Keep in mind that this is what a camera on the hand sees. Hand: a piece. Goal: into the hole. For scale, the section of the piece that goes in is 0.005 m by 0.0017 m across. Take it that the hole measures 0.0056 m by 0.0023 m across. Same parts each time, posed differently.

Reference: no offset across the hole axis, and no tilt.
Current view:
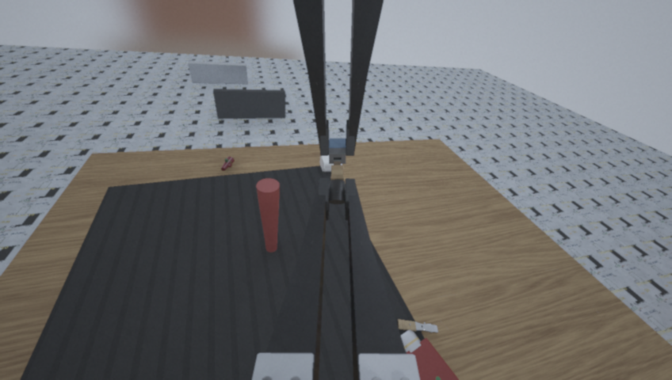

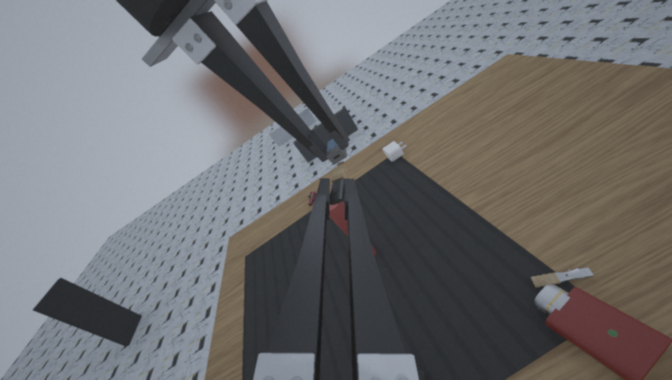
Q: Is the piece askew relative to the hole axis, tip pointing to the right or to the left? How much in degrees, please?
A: 3° right
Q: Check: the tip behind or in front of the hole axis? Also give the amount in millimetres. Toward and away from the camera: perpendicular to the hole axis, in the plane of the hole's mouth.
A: 1.7 mm in front
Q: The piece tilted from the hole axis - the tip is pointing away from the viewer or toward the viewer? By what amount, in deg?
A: 0°
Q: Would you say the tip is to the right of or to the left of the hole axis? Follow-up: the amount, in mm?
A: 3.3 mm right
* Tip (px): (340, 162)
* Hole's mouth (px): (336, 157)
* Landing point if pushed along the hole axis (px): (341, 155)

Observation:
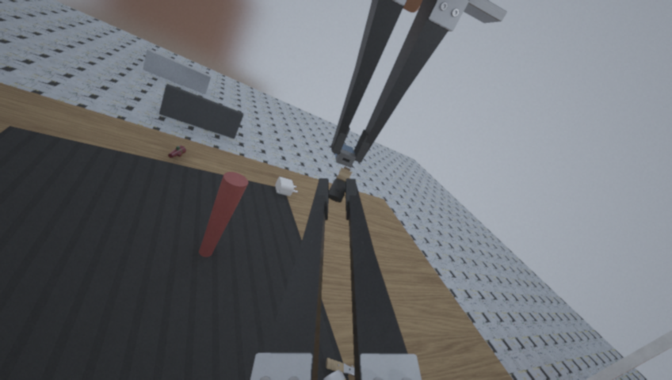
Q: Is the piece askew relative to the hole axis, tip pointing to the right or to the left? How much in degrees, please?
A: 15° right
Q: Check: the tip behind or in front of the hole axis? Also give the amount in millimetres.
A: 1.8 mm behind
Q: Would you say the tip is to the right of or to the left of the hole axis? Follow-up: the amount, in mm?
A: 0.5 mm left
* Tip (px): (347, 168)
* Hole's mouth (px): (346, 160)
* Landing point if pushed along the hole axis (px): (345, 162)

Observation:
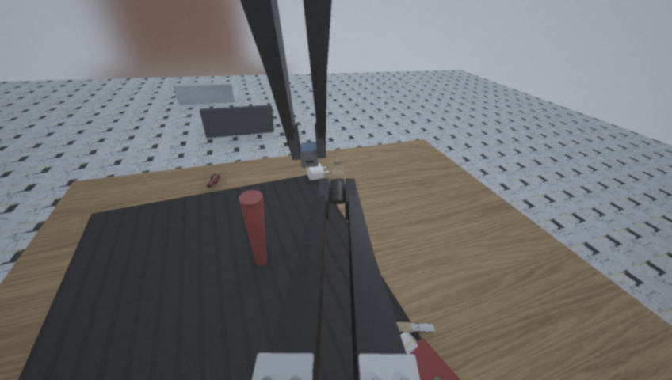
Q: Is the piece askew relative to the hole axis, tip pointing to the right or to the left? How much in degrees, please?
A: 4° right
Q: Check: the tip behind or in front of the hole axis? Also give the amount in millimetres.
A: 1.6 mm in front
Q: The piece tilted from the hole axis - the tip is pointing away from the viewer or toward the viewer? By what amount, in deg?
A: 2° toward
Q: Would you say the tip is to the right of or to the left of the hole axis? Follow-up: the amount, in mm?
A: 20.4 mm right
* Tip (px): (337, 162)
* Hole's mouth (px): (309, 162)
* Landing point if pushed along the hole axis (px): (336, 159)

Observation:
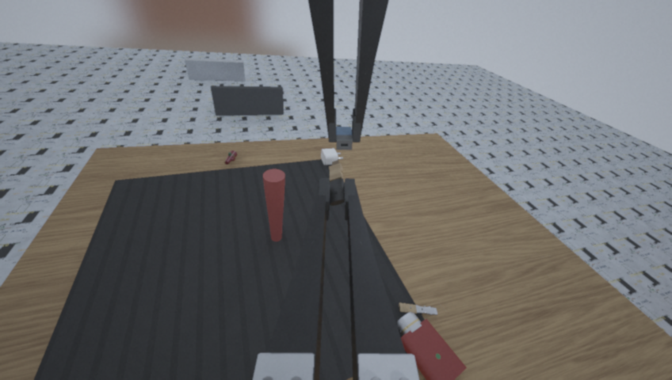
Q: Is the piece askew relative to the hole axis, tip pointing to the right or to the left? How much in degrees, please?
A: 1° left
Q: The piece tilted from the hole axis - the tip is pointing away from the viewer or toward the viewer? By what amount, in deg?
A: 1° toward
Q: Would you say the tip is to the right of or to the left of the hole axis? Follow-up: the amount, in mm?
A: 7.0 mm left
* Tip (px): (335, 161)
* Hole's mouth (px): (344, 145)
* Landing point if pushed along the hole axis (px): (335, 145)
